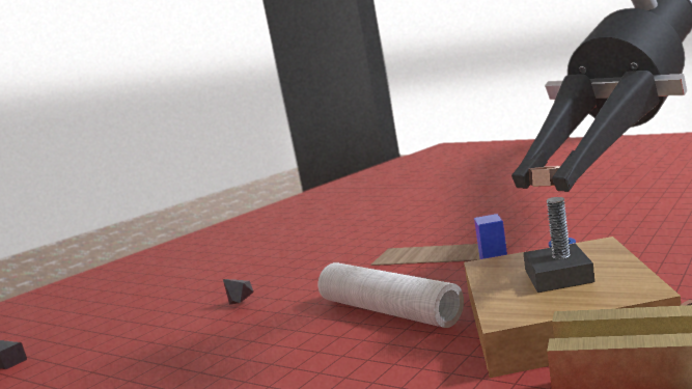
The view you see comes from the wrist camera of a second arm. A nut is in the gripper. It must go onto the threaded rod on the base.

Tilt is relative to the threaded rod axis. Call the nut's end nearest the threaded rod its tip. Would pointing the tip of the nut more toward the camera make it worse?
Yes

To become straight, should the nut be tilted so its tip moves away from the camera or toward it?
It should be tilted so its tip moves away from the camera.

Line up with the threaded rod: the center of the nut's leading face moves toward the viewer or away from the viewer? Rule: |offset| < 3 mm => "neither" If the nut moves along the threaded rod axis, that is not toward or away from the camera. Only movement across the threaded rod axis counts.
Away

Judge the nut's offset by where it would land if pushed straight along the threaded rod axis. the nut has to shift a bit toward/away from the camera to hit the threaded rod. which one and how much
away, 7.2 mm
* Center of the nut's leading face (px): (546, 184)
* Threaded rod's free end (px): (555, 199)
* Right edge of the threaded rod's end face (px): (564, 198)
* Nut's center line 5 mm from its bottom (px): (545, 174)
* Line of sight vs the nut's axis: 84°
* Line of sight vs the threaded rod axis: 75°
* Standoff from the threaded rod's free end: 10.3 mm
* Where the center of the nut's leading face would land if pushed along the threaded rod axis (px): (548, 203)
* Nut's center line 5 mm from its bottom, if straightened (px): (545, 175)
